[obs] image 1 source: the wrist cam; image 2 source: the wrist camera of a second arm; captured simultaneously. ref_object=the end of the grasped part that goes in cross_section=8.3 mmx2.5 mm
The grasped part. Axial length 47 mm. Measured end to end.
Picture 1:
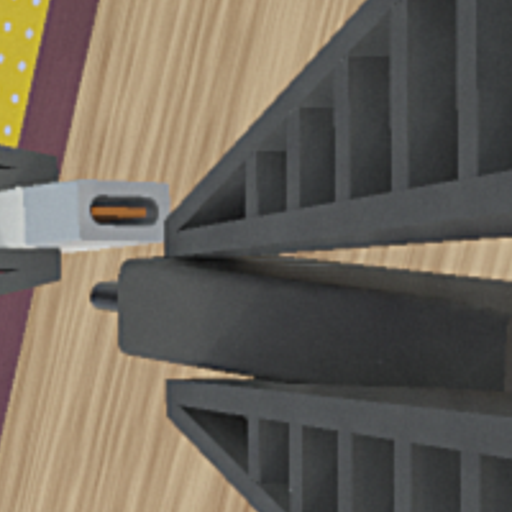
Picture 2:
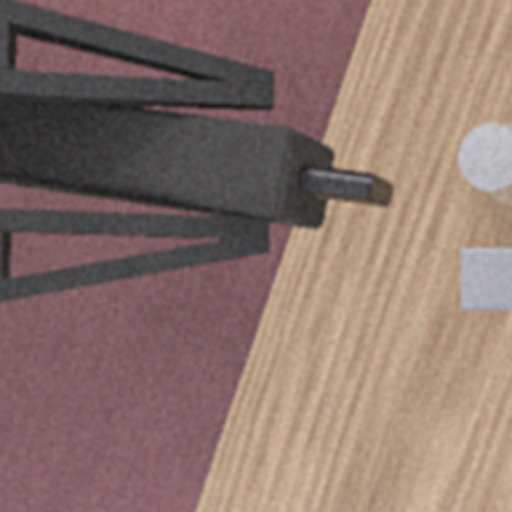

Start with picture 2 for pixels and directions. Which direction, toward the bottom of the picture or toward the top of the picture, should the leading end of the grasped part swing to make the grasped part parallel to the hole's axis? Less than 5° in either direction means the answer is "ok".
up

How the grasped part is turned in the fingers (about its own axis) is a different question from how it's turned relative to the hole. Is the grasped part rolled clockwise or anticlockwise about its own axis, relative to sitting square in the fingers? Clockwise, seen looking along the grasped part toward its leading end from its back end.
anticlockwise

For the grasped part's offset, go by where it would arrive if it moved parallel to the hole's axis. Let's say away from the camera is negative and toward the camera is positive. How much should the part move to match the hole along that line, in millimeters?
-6.5 mm

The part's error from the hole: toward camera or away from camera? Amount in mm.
Toward camera, 6.5 mm.

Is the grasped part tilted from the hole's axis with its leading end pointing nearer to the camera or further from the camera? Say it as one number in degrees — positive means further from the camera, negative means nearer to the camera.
0

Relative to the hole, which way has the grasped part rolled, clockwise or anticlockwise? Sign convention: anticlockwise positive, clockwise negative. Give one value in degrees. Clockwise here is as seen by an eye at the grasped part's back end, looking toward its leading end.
+4

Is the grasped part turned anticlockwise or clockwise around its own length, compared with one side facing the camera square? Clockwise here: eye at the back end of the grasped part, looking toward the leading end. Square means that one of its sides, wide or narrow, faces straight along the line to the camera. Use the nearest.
anticlockwise

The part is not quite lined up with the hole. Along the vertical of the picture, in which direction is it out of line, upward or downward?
Upward
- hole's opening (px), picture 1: [125, 211]
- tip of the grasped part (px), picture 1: [123, 293]
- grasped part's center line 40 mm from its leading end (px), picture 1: [486, 345]
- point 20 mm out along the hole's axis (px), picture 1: [280, 191]
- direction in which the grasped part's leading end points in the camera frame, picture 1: [-0.58, -0.11, 0.80]
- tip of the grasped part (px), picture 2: [382, 191]
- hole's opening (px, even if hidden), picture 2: [473, 279]
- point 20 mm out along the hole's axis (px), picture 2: [271, 279]
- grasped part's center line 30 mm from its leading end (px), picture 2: [82, 149]
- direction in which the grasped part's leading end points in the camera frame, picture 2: [0.96, 0.14, -0.26]
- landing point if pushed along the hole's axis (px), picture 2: [457, 190]
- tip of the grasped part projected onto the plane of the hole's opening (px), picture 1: [72, 297]

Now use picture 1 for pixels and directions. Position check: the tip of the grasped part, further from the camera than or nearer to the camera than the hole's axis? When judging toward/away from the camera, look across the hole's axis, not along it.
nearer

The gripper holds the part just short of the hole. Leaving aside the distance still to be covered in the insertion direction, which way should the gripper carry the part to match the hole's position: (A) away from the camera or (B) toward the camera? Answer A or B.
A
